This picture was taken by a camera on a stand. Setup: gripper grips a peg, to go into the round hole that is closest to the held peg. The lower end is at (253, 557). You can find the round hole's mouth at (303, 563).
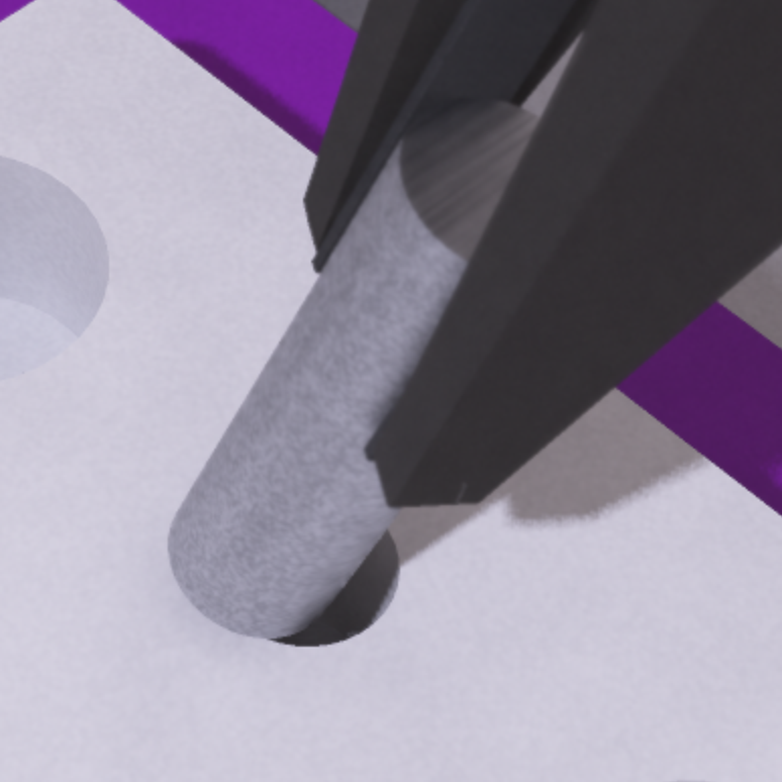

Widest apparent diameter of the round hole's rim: 192 px
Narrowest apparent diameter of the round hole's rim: 161 px
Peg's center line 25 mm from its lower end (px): (362, 396)
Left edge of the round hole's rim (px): (208, 551)
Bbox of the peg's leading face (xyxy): [168, 479, 337, 638]
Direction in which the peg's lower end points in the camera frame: [-0.34, 0.52, 0.79]
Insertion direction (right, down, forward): [-0.09, 0.59, 0.80]
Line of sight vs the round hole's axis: 33 degrees
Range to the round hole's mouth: 20.1 cm
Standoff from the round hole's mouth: 2 mm
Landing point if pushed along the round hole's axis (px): (252, 571)

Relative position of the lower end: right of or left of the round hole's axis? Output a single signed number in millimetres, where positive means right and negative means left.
-4

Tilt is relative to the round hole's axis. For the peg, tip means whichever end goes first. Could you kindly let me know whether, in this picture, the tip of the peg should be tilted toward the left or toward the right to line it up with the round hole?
The tip should be tilted toward the right.

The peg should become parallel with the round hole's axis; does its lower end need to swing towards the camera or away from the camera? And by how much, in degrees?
2 degrees towards

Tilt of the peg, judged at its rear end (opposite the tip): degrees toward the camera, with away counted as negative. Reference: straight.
2°

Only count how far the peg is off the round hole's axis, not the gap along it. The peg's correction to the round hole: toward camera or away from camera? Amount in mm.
Away from camera, 1 mm.

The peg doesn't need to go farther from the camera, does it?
Yes, it does.
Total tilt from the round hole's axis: 15 degrees
